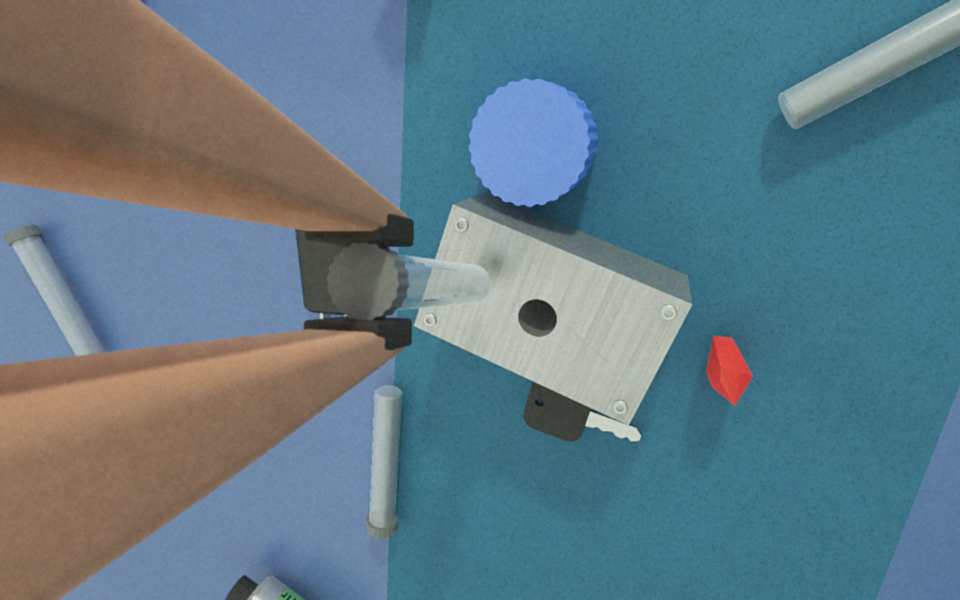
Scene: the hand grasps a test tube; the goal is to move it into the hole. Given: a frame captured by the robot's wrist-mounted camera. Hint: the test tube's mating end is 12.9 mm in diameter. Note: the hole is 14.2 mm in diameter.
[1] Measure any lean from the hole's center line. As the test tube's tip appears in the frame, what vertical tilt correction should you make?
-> Tip tilted up
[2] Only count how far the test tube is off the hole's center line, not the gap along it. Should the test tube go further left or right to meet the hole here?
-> right
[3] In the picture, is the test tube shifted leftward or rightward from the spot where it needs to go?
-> It's shifted leftward.
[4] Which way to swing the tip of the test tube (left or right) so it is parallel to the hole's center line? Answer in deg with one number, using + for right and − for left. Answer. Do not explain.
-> +1
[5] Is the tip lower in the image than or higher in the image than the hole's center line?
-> higher
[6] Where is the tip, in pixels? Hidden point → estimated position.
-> [473, 284]
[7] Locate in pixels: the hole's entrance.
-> [537, 318]
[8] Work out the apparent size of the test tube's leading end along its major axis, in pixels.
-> 34 px
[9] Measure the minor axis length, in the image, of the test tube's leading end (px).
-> 33 px
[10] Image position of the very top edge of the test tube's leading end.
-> [474, 266]
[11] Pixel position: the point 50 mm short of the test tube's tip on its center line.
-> [416, 282]
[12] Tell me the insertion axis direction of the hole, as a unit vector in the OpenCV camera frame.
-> [0.30, -0.28, 0.91]
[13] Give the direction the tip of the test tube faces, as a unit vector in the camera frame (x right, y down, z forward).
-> [0.27, -0.02, 0.96]
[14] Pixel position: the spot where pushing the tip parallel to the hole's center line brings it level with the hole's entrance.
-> [484, 274]
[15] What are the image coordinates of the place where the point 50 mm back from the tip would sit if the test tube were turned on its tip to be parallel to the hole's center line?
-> [413, 334]
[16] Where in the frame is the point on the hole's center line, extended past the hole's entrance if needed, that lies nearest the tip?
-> [529, 330]
